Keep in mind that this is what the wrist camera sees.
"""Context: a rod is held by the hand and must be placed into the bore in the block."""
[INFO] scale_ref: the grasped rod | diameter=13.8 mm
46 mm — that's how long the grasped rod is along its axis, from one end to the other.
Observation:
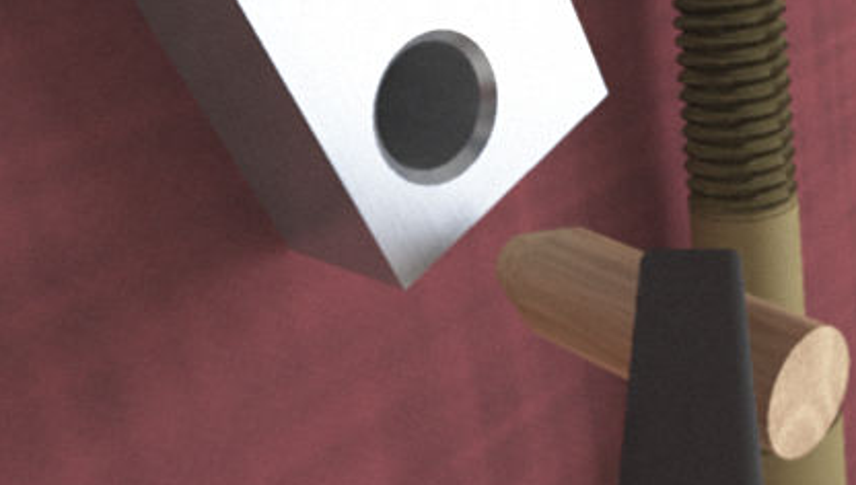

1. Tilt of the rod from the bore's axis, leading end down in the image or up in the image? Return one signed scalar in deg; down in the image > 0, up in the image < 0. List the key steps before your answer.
Leading end at x=519, y=262
30 mm back along its center line: x=695, y=341
If it were straight, that would be at x=705, y=317
The difference has a component of 25.3 px down in the image
At about 9.23 px/mm, that's 25.3 / 9.23 = 2.7 mm
Its tail end leans asin(2.7 / 30) = 5° that way, so its leading end points up in the image
=> -5
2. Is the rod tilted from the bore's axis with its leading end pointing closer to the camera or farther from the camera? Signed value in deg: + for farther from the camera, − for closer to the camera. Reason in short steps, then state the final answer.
Leading end at x=519, y=262
30 mm back along its center line: x=695, y=341
If it were straight, that would be at x=705, y=317
The difference has a component of 3.5 px closer to the camera
At about 5.18 px/mm, that's 3.5 / 5.18 = 0.7 mm
Its tail end leans asin(0.7 / 30) = 1° that way, so its leading end points farther from the camera
=> 1
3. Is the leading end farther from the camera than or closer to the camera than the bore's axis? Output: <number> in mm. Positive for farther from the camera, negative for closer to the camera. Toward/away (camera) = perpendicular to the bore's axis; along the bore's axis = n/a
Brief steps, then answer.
Leading end at x=519, y=262, bore at x=438, y=107
Gap along the axis ≈ 1.7 mm
Pushed straight in, it lands at x=510, y=259
Its miss has a component of 108.5 px farther from the camera
Scale that way ≈ 6.02 px/mm
Offset = 108.5 / 6.02 = 18.0 mm
=> 18.0
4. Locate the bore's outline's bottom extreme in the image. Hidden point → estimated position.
x=420, y=171
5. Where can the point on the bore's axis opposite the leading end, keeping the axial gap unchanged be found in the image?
x=448, y=108
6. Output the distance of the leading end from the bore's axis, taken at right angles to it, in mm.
24.1 mm
